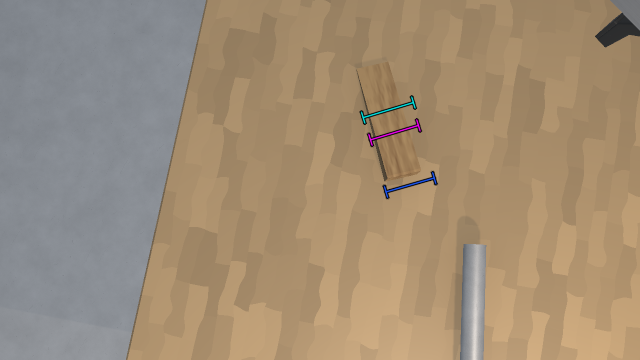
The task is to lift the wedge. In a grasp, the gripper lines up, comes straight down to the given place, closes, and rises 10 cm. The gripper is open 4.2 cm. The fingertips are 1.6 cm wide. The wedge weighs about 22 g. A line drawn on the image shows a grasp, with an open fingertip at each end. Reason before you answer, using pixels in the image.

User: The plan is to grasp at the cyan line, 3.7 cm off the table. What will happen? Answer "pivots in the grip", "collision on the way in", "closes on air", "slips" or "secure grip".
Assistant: Open fingertips: (363, 117) and (413, 102)
Way in: clear.
Between the pads: nothing. They close 2.3 cm short of it.
Answer: closes on air
